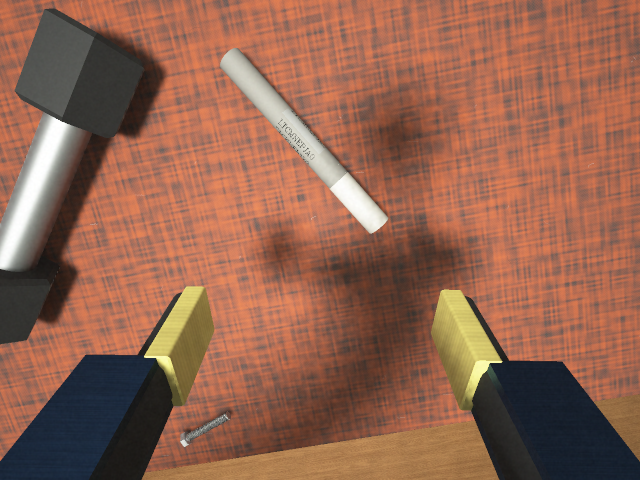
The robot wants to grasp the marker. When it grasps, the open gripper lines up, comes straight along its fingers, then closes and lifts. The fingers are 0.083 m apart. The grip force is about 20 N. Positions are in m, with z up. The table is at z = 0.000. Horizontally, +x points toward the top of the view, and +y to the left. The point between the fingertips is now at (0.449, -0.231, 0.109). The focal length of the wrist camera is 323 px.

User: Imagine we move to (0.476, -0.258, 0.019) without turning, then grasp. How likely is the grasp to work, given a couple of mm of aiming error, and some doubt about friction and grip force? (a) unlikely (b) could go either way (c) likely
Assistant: a

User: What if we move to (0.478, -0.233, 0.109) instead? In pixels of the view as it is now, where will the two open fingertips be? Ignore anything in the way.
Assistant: (211, 231) and (445, 233)

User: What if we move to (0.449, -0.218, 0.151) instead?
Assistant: (98, 375) and (441, 380)

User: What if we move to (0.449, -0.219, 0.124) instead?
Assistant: (158, 326) and (413, 330)

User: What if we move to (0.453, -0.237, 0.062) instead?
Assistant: (254, 267) and (417, 269)

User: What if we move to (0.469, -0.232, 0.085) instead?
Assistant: (230, 245) and (422, 247)

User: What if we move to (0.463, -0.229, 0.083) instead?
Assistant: (225, 258) and (414, 260)
